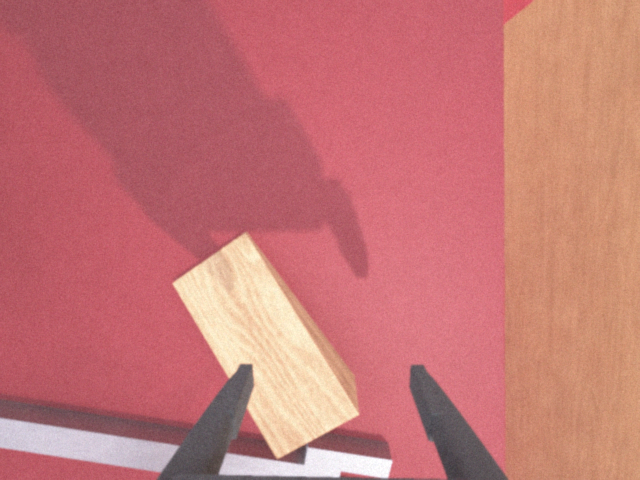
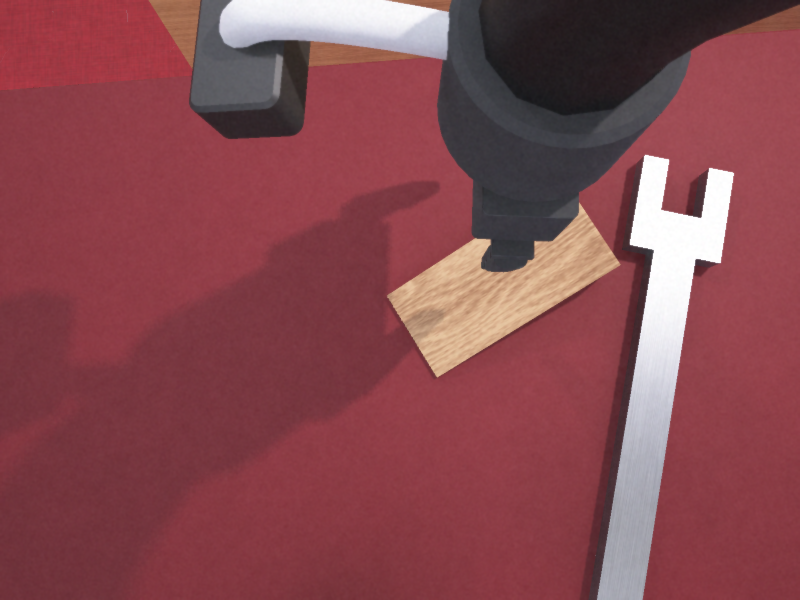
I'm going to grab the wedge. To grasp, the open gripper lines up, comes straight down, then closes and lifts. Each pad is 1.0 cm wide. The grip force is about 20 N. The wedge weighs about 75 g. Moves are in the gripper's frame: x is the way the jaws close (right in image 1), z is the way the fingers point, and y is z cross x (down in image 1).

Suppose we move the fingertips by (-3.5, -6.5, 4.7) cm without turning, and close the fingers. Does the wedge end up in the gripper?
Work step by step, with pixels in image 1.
Open fingertips: (203, 221) and (331, 220)
Their height above the table: 1.1 cm
Way in: clear.
Between the pads: nothing. They close 2.8 cm to the side of it.
Answer: No

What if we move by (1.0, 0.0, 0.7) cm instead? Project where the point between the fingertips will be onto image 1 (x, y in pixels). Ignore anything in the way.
(352, 365)

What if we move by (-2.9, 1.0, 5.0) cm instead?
(284, 338)

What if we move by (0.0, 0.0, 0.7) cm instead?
(331, 366)

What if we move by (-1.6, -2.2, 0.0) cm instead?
(295, 331)

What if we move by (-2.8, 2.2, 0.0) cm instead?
(274, 415)

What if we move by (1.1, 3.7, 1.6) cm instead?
(351, 415)

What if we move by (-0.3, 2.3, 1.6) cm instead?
(325, 394)

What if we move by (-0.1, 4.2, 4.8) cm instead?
(329, 384)
